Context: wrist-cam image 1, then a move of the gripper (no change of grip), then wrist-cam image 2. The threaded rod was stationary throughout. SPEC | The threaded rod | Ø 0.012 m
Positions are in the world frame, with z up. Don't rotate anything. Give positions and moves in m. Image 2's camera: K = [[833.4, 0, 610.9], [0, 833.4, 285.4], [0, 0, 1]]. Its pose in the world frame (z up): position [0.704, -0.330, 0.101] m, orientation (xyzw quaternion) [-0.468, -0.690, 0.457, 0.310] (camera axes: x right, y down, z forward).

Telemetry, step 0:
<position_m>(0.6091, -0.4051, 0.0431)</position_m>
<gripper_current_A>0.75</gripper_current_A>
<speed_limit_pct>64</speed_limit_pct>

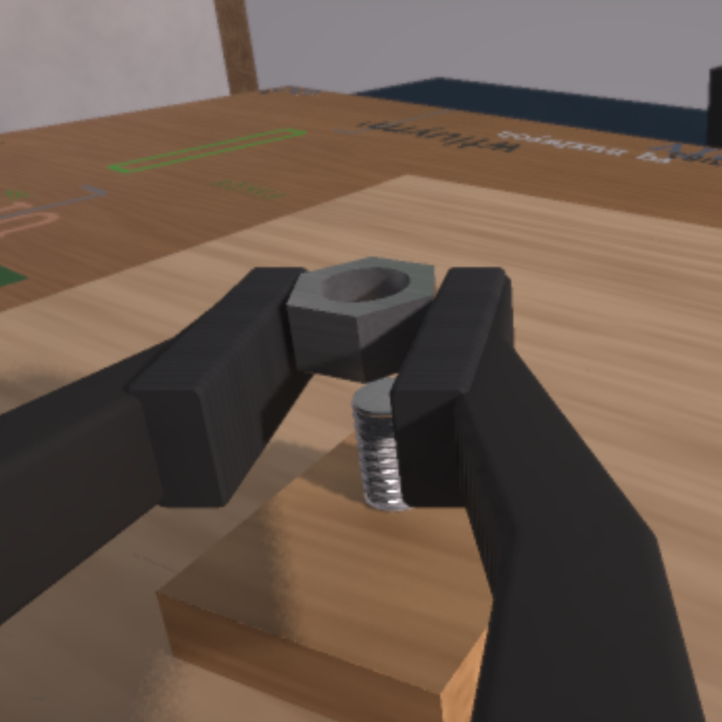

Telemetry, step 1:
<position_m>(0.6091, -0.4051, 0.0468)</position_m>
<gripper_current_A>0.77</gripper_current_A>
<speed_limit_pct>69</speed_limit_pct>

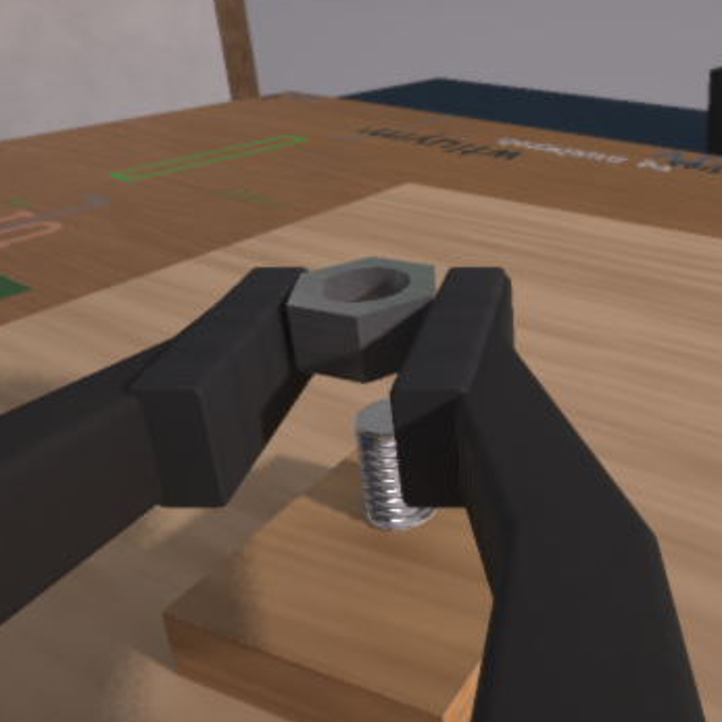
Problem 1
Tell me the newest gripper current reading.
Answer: 0.77 A

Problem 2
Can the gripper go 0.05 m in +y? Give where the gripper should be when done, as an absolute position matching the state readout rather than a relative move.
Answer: (0.6091, -0.3551, 0.0468)
